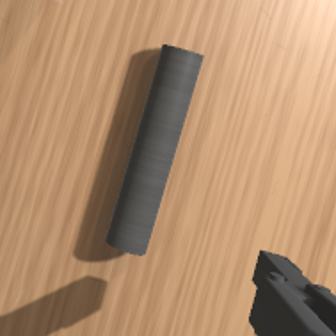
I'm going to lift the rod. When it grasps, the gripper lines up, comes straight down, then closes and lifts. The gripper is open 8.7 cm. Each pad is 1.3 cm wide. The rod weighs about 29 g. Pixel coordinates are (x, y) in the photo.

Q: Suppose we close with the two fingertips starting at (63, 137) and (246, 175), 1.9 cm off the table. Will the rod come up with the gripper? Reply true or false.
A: false
